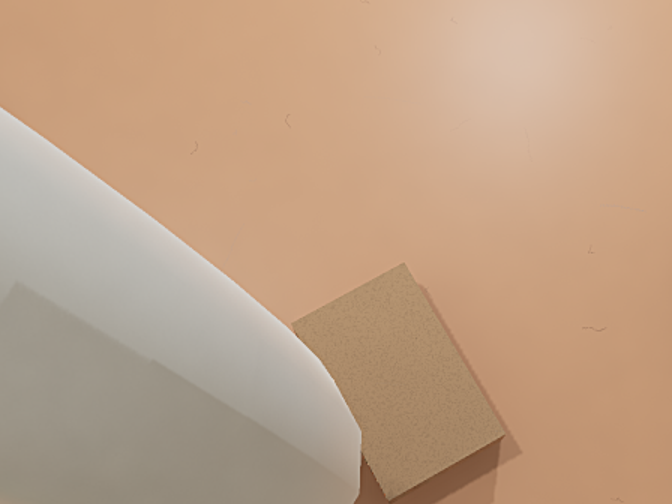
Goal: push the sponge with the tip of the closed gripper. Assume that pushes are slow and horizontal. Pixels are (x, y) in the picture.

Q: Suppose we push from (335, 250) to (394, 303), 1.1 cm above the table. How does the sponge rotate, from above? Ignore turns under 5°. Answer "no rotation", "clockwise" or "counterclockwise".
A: clockwise
